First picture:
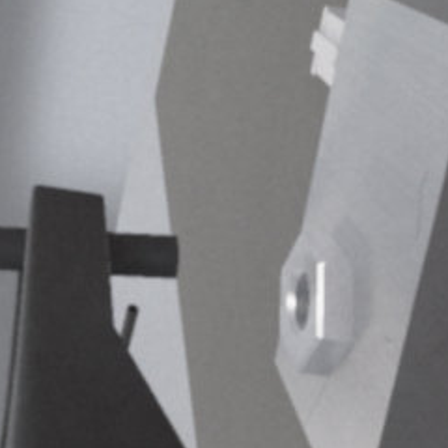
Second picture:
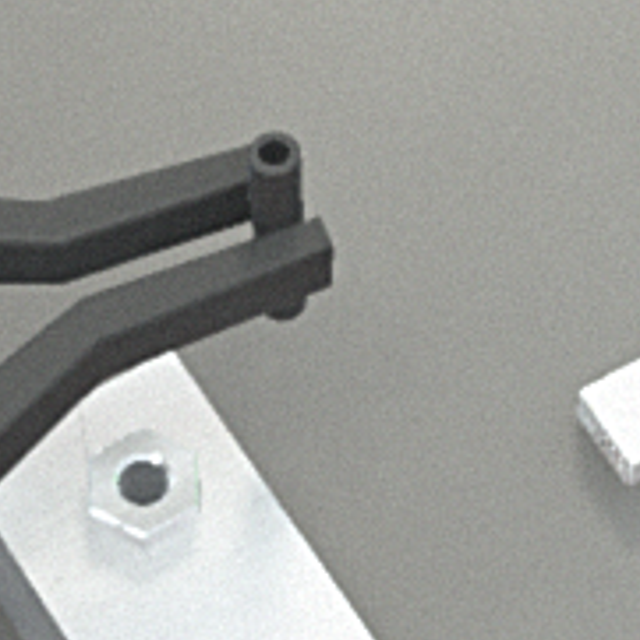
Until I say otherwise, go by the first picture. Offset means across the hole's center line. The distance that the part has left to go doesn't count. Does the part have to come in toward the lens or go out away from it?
in
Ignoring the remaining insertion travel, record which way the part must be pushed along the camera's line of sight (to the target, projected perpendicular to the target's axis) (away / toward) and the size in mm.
Toward, 26.2 mm
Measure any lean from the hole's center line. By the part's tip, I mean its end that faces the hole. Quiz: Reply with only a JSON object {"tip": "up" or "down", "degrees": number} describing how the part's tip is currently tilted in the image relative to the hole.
{"tip": "up", "degrees": 3}
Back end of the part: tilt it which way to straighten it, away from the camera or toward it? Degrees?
Toward the camera, 2°
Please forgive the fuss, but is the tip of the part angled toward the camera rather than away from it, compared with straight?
Yes
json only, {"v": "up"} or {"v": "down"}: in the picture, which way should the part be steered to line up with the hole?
{"v": "down"}
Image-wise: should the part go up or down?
Down
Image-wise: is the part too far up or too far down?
Too far up
